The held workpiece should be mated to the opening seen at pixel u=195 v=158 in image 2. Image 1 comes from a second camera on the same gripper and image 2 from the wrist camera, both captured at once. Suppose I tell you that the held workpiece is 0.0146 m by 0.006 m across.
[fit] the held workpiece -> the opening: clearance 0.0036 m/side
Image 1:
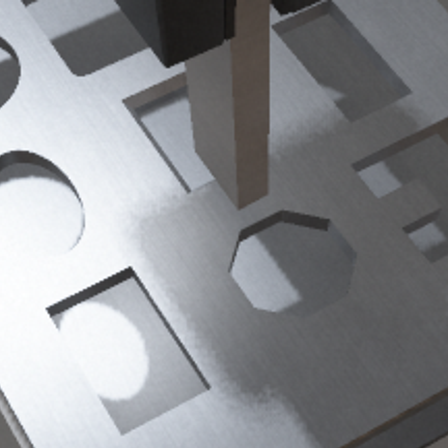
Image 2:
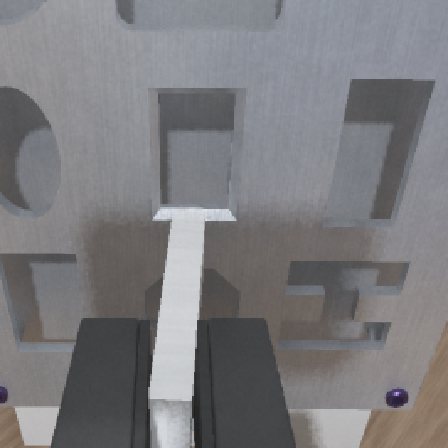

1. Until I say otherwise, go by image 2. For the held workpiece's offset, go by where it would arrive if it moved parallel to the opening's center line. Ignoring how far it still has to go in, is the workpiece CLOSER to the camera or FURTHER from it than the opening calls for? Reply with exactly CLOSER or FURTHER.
FURTHER
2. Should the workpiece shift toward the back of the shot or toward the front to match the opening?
Toward the front
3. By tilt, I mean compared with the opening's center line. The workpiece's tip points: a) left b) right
b
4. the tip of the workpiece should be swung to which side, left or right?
left
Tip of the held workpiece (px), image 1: (231, 173)
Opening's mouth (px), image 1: (192, 127)
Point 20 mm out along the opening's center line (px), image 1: (188, 31)
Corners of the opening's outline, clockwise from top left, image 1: (132, 102), (194, 74), (254, 153), (191, 184)
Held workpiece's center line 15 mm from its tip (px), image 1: (227, 106)
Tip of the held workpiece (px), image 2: (188, 243)
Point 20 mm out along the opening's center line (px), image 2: (197, 219)
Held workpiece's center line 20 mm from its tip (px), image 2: (182, 310)
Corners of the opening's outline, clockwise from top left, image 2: (158, 97), (236, 97), (228, 213), (160, 212)
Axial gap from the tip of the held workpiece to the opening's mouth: 3.8 mm
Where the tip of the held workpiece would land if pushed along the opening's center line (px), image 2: (188, 232)
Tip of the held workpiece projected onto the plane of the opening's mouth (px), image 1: (231, 188)
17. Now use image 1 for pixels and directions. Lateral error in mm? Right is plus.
6.6 mm
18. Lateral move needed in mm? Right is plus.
-6.6 mm
